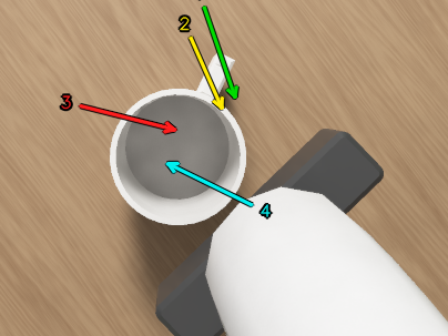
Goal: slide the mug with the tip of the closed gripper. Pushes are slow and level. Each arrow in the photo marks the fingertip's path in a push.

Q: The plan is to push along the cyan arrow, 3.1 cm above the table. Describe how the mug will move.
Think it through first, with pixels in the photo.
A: The push goes from (251, 204) to (168, 163).
In the photo, it goes mostly left.
The center of mass is at (181, 142).
The push's line passes below the center of mass.
Pushing left, below the center of mass, turns it clockwise.
Answer: It slides, and turns clockwise by about 25° (seen from above).
